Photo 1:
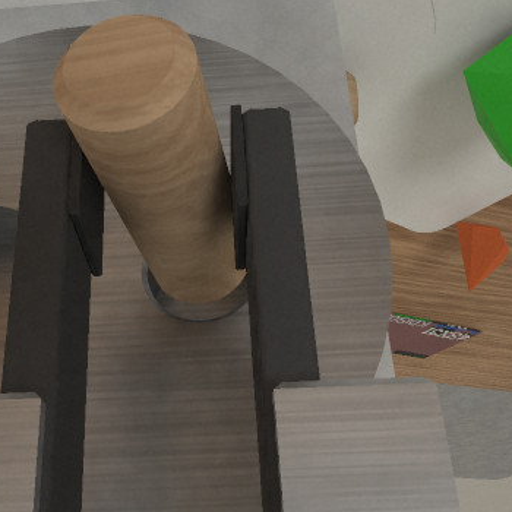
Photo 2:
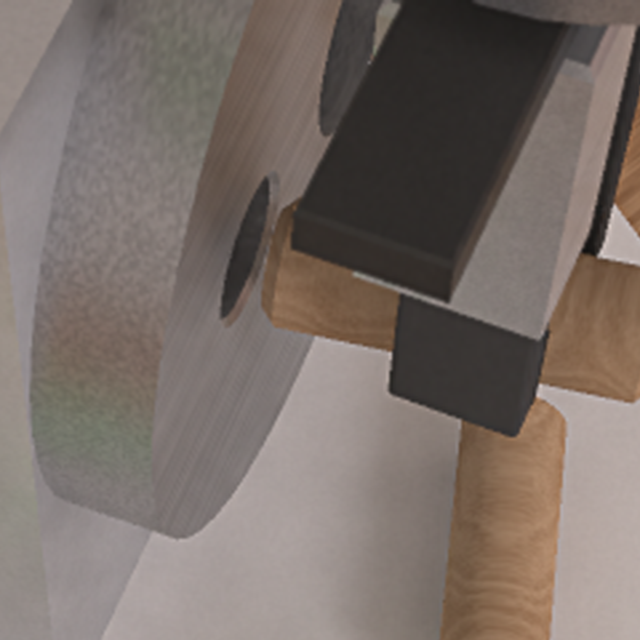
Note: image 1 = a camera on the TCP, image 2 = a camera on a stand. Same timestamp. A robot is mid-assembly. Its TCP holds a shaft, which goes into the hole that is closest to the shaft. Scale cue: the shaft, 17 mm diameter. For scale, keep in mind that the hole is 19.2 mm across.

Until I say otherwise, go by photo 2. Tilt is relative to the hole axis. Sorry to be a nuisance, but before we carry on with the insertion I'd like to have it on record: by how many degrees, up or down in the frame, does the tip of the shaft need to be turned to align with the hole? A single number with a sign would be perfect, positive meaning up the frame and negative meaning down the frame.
+5.9°
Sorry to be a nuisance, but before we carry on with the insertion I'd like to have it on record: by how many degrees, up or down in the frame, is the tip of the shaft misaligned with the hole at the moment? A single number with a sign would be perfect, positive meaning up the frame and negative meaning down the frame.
-5.9°
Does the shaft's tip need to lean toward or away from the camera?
It needs to lean away from the camera.
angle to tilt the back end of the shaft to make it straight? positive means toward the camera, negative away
+4.1°
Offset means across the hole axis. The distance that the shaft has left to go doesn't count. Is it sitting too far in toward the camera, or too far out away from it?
Too far in toward the camera
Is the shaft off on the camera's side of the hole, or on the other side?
the camera's side
